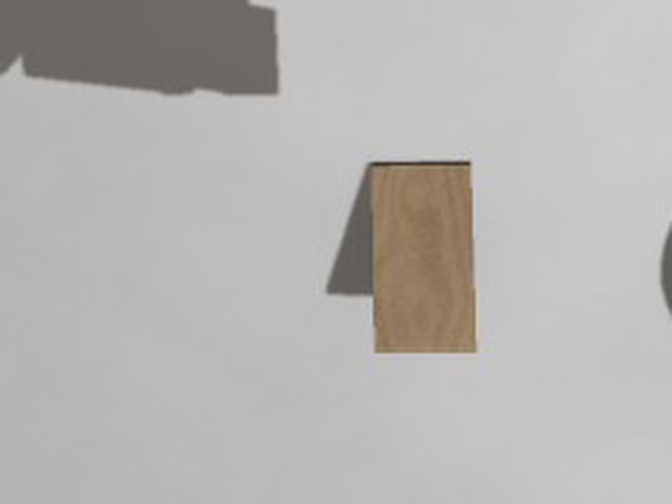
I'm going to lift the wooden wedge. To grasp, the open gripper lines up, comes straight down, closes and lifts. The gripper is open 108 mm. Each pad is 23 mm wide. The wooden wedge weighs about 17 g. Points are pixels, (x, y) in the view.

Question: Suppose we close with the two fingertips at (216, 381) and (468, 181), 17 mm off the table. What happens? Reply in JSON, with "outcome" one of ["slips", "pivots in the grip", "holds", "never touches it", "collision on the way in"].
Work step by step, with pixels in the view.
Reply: Way in: clear.
The fingers overlap it by 11 mm from their tips.
They meet a corner or a slope.
That's too steep for friction to hold.
Answer: {"outcome": "slips"}
